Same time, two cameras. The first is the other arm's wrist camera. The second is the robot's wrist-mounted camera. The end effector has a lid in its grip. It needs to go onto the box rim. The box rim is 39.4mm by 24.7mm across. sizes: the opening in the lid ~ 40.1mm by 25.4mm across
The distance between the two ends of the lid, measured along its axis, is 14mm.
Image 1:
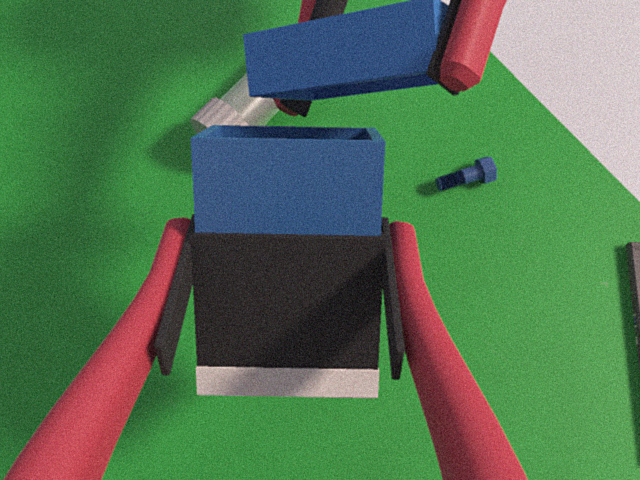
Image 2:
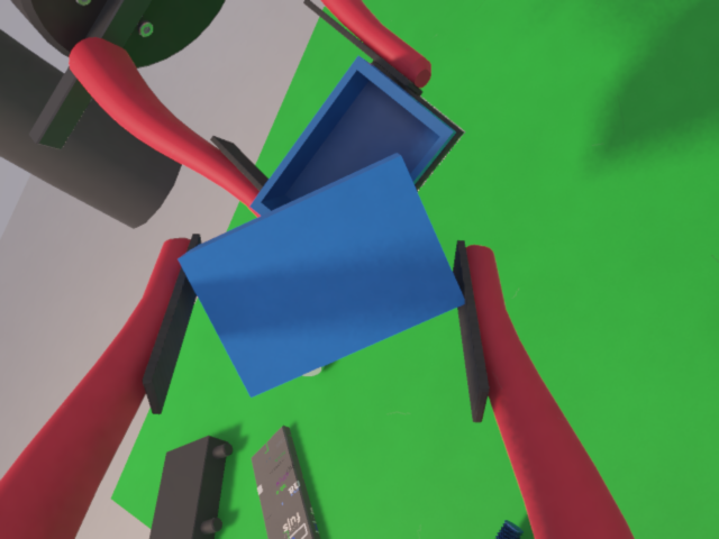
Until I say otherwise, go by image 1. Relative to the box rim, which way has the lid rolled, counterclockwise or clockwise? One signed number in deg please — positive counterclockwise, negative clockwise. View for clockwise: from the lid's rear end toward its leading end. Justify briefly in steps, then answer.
Across its leading end, its midline runs from (282, 99) to (457, 76)
Matched to the box rim, that would run from (269, 96) to (458, 80)
So it's rolled about 27° clockwise
Answer: -27
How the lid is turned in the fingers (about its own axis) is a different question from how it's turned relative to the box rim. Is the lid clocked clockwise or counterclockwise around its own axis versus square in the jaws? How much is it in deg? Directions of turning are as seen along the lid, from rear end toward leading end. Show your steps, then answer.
Across its leading end, its midline runs from (282, 99) to (457, 76)
Square in the fingers, that would run from (309, 99) to (433, 74)
So it's rolled about 26° counterclockwise
Answer: counterclockwise, 26°
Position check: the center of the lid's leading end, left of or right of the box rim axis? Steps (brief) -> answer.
Leading end at (363, 88), box rim at (291, 132)
Gap along the axis ≈ 9.3 mm
Pushed straight on, it lands at (361, 128)
Its miss has a component of 70.4 px right
Scale that way ≈ 4.35 px/mm
Offset = 70.4 / 4.35 = 16.2 mm
Answer: right
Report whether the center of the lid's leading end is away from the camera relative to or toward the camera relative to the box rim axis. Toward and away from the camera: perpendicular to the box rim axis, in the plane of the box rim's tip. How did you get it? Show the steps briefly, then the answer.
Leading end at (363, 88), box rim at (291, 132)
Gap along the axis ≈ 9.3 mm
Pushed straight on, it lands at (361, 128)
Its miss has a component of 4.9 px away from the camera
Scale that way ≈ 0.51 px/mm
Offset = 4.9 / 0.51 = 9.6 mm
Answer: away
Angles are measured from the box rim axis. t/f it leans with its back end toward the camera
false
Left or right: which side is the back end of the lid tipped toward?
Left
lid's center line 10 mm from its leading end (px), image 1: (360, 44)
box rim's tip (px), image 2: (347, 170)
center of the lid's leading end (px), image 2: (326, 265)
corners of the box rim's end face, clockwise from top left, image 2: (358, 55), (453, 131), (337, 277), (249, 206)
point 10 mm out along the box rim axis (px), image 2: (337, 173)
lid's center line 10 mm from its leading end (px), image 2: (324, 276)
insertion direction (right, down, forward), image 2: [0.17, -0.20, 0.97]
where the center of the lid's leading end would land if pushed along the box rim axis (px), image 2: (336, 257)
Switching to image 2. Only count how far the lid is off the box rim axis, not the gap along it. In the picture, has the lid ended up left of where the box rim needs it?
Yes
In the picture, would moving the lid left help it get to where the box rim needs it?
No
